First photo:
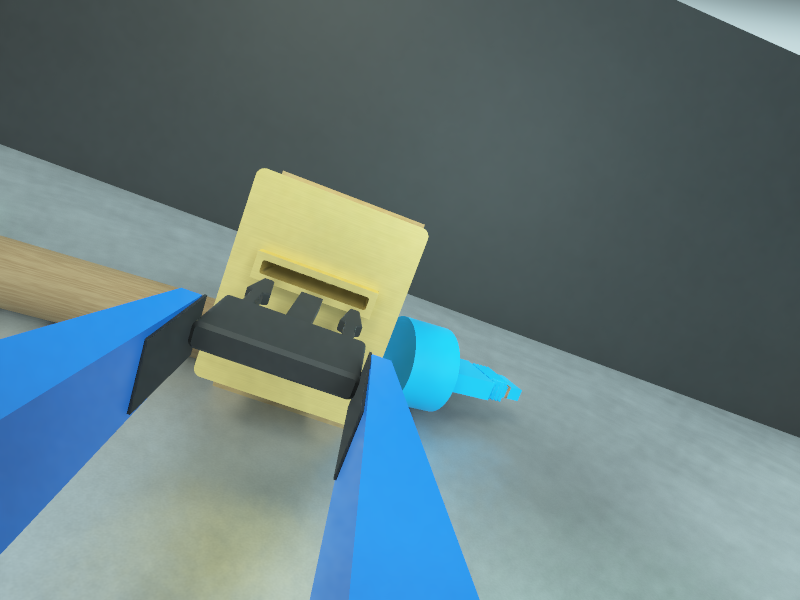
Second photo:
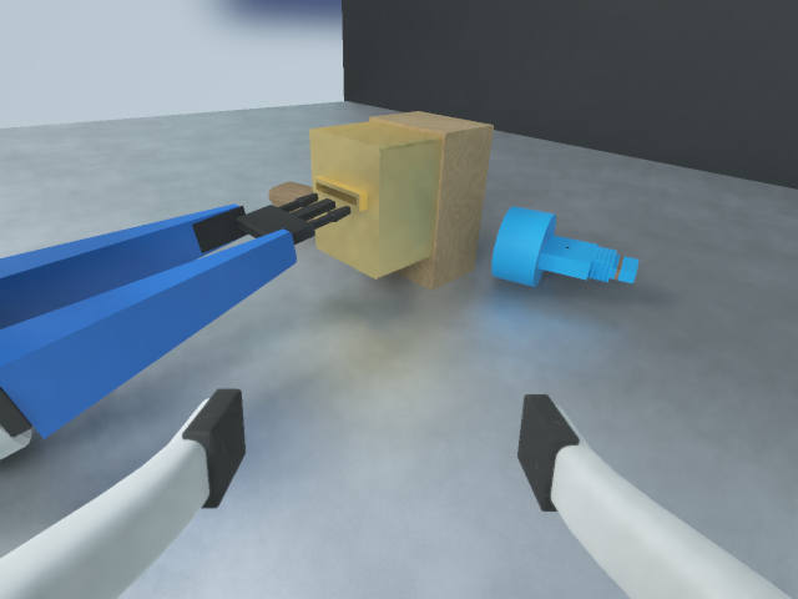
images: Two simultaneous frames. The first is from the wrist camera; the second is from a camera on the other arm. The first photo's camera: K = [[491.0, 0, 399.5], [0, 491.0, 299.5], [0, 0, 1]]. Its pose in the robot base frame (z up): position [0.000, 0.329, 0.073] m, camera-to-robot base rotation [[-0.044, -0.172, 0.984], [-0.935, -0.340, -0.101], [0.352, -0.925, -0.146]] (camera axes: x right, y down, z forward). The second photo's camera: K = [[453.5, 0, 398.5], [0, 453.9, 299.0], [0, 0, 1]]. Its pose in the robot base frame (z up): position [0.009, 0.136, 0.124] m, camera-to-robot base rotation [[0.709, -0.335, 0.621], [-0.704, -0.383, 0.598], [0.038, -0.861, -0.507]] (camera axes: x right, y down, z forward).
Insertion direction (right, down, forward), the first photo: [-0.04, -0.17, 0.98]
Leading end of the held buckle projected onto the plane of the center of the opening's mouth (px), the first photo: (312, 298)
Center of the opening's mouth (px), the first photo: (314, 285)
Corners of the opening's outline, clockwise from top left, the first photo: (263, 259), (369, 298), (364, 310), (258, 272)
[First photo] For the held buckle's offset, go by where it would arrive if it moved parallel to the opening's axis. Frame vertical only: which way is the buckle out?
Toward the bottom
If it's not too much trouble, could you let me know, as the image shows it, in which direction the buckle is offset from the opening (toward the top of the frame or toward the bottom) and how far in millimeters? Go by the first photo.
Toward the bottom of the frame, 4.6 mm
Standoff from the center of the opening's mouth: 3.2 mm
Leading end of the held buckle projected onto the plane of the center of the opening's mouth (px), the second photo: (336, 201)
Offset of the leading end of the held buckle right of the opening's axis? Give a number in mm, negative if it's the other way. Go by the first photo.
-1.0
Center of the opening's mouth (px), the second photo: (335, 193)
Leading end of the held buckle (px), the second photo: (332, 202)
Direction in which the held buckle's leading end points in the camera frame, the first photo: [0.00, -0.29, 0.96]
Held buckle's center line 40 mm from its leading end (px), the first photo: (283, 347)
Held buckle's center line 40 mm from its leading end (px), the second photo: (272, 227)
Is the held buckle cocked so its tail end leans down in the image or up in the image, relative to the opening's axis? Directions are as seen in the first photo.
Down
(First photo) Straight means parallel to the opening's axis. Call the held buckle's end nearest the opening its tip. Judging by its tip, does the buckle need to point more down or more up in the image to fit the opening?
down
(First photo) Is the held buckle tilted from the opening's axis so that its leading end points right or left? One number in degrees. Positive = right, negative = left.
3
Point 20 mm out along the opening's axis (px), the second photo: (306, 200)
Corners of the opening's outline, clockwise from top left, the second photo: (315, 182), (356, 197), (356, 206), (316, 189)
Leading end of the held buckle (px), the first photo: (310, 300)
